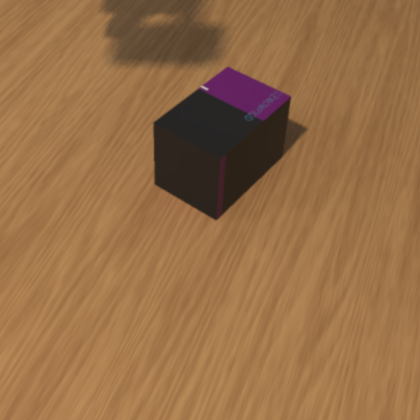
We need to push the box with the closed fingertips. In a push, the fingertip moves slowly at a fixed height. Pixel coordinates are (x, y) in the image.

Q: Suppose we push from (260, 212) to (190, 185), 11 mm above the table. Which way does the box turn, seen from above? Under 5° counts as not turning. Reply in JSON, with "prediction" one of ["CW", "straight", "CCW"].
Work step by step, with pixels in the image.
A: In the image, it goes mostly left.
The center of mass is at (222, 141). Projected to the push's height, it's at (221, 156).
The push's line passes below the center of mass.
Pushing left, below the center of mass, turns it clockwise.
Answer: {"prediction": "CW"}
